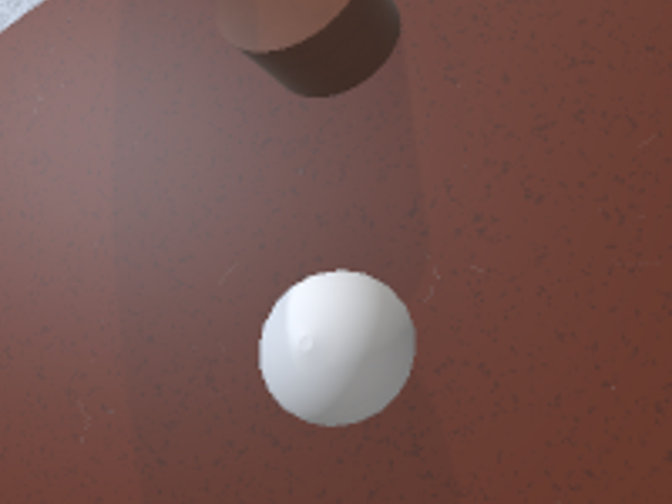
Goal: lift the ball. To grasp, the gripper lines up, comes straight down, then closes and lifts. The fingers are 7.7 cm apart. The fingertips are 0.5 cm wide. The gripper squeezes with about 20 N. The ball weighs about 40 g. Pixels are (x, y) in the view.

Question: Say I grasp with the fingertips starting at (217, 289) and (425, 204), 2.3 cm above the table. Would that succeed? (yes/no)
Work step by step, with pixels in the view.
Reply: Way in: clear.
Between the pads: nothing. They close 0.9 cm to the side of it.
Answer: no
